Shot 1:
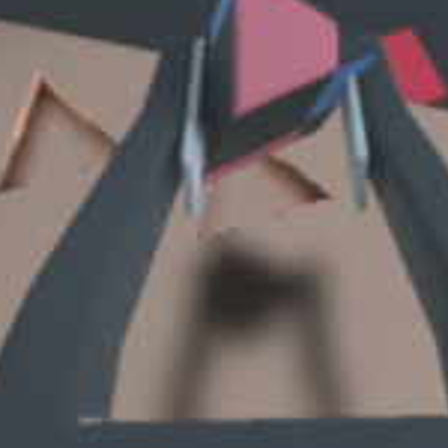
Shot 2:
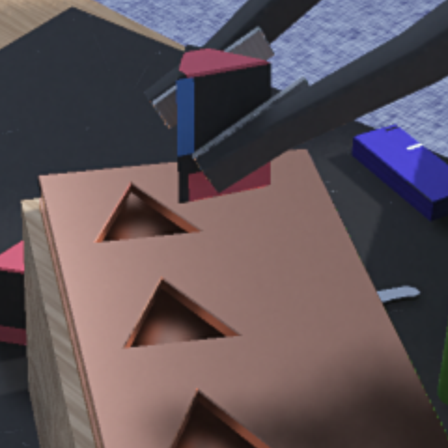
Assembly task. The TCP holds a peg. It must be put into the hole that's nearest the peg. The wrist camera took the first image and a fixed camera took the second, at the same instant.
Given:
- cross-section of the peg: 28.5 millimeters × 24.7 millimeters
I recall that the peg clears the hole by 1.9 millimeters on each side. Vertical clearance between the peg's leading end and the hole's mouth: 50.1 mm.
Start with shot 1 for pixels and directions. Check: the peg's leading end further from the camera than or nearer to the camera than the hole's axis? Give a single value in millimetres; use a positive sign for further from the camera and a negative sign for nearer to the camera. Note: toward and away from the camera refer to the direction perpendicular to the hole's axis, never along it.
-8.6

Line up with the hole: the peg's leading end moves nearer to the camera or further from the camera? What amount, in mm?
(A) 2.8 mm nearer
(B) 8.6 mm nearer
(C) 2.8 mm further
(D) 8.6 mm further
D

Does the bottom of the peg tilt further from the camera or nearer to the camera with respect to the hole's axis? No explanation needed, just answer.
Further

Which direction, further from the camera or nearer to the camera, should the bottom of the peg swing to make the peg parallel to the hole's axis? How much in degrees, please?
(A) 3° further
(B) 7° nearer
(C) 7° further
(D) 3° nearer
D

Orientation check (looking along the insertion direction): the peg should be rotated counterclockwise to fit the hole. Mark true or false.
False

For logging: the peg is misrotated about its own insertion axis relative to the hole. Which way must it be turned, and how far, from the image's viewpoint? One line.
clockwise 13 degrees
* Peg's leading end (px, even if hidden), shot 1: (238, 125)
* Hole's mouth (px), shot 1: (252, 180)
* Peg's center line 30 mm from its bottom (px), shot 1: (273, 59)
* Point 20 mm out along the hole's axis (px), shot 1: (253, 148)
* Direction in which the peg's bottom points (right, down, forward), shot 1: [-0.23, 0.44, 0.87]
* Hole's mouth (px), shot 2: (175, 319)
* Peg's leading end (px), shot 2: (211, 185)
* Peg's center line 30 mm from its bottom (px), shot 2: (211, 87)
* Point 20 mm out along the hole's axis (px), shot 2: (176, 267)
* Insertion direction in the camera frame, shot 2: [0.05, 0.82, 0.58]
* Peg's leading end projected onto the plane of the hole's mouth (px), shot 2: (205, 319)
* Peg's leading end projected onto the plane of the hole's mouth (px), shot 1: (238, 212)
